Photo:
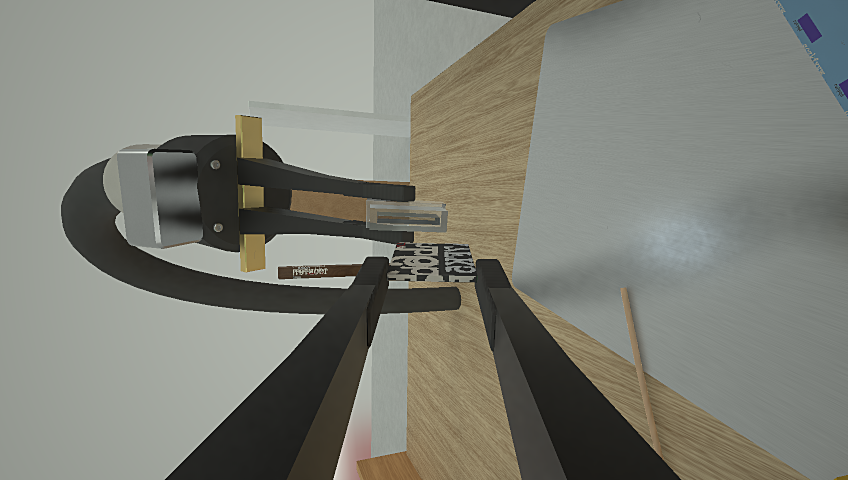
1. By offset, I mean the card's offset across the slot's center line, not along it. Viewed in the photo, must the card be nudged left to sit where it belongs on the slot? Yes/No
Yes
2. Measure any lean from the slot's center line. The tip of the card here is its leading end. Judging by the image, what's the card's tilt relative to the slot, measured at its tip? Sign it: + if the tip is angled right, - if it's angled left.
8.4°
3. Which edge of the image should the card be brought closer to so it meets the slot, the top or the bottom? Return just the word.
top
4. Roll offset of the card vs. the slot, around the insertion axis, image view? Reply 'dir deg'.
ccw 2.5
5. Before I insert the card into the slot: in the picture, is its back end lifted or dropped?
Dropped
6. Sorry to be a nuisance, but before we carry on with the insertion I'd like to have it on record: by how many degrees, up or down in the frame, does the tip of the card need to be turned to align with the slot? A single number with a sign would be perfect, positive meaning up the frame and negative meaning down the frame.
-3.7°
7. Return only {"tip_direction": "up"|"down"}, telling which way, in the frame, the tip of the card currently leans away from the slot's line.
{"tip_direction": "up"}
